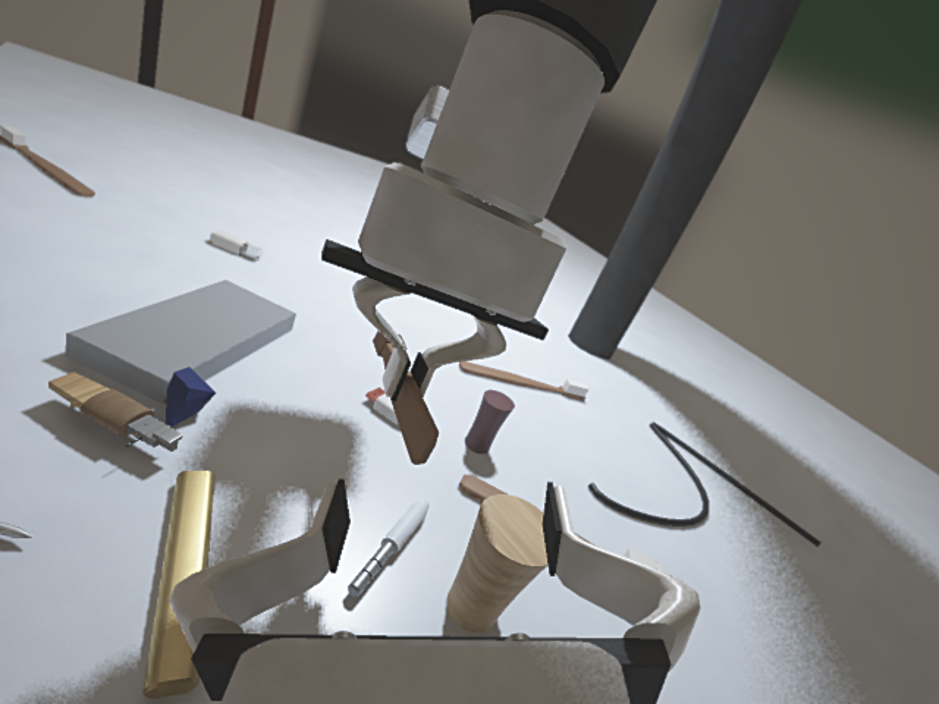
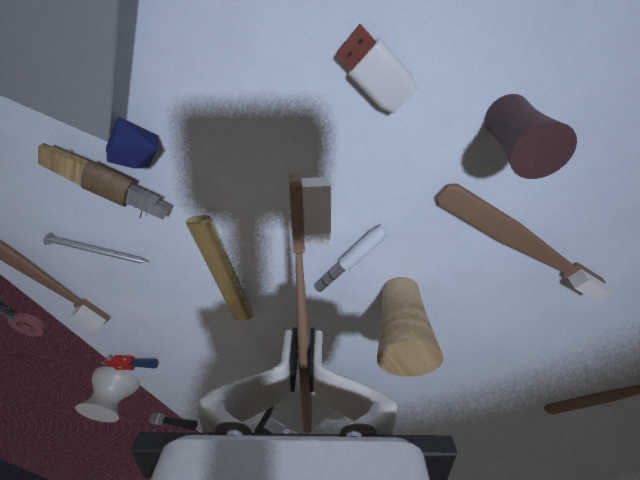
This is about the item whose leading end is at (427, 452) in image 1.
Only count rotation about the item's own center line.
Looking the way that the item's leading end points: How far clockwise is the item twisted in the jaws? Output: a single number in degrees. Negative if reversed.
-7
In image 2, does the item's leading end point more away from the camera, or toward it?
Away
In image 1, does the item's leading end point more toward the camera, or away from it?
Toward
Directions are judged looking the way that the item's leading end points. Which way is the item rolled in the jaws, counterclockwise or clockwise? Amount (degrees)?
Counterclockwise, 7 degrees
